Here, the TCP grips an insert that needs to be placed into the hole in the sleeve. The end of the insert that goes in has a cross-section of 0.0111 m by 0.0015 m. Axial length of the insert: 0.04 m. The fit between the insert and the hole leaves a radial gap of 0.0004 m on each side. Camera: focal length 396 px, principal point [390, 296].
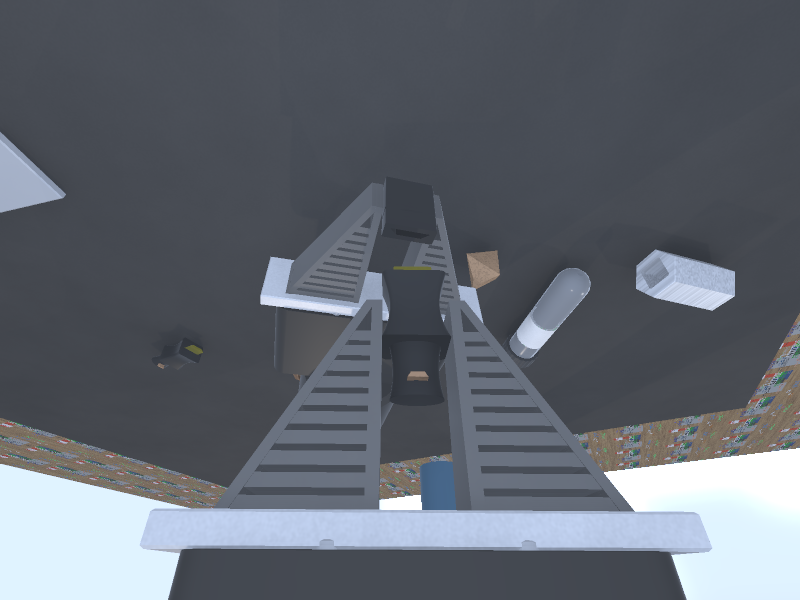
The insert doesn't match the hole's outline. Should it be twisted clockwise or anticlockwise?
clockwise

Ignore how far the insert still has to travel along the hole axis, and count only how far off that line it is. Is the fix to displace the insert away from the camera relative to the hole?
Yes

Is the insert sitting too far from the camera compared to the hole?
No

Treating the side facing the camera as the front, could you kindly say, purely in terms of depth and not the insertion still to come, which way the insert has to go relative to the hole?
Toward the back
